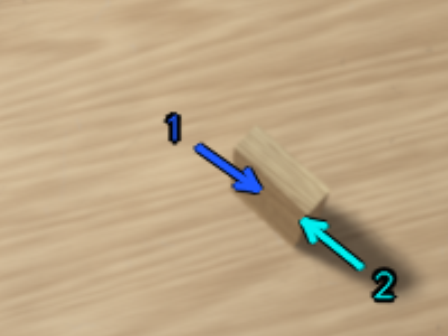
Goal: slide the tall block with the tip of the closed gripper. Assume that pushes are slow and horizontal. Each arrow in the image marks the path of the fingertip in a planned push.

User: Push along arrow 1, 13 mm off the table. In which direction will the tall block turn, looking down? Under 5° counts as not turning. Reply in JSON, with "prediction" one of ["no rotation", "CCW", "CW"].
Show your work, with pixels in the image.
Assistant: The push goes from (199, 147) to (256, 188).
In the image, it goes mostly right.
The center of mass is at (276, 190). Projected to the push's height, it's at (273, 203).
The push's line passes through the center of mass.
Pushing right, through the center of mass, slides it with almost no turn.
Answer: {"prediction": "no rotation"}
